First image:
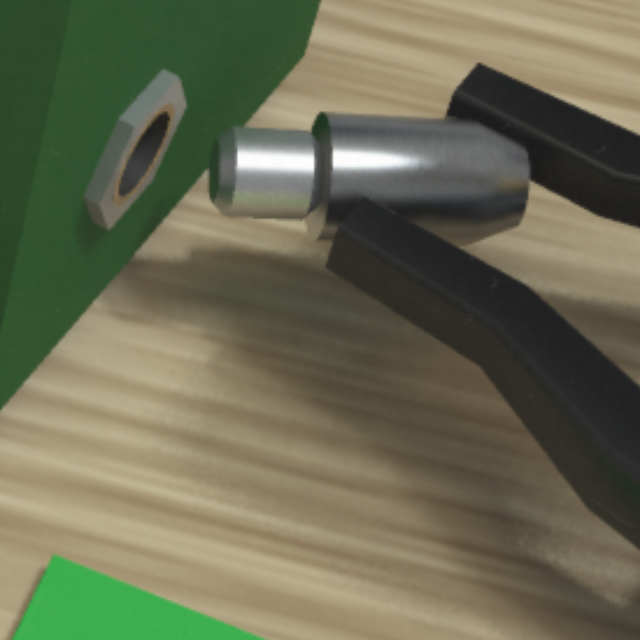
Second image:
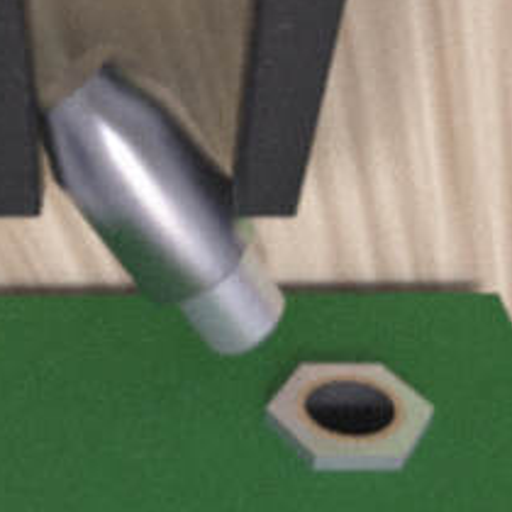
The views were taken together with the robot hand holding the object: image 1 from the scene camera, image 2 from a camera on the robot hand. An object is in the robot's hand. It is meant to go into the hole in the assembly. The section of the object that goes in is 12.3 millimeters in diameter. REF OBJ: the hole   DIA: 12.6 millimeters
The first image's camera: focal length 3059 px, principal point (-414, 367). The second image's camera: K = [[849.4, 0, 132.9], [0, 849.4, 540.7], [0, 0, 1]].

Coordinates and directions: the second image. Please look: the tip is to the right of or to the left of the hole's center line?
left
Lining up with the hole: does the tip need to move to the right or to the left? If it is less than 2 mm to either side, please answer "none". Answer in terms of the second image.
right
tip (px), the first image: (214, 170)
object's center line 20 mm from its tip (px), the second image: (173, 221)
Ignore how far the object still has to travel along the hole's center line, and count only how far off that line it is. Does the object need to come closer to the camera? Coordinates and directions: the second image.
Yes.
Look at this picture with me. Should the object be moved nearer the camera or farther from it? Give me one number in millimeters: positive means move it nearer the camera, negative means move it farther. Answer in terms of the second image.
+8.3 mm
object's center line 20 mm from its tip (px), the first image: (361, 178)
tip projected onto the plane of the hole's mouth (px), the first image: (179, 152)
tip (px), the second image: (251, 330)
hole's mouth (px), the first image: (143, 154)
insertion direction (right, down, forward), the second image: [0.03, 0.68, 0.74]
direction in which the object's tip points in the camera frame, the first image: [-1.00, -0.05, 0.02]
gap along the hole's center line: 5.5 mm
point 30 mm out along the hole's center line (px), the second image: (390, 196)
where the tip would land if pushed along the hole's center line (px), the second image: (249, 362)
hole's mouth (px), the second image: (349, 407)
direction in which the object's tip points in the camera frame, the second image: [0.59, 0.55, 0.59]
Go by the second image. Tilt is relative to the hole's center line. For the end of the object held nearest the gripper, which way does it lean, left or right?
left
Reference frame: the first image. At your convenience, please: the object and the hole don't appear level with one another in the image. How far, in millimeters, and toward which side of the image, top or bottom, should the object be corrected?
Toward the bottom, 2.4 mm
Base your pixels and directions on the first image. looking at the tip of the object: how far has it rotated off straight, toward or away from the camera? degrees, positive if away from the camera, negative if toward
-24°
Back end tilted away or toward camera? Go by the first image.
away
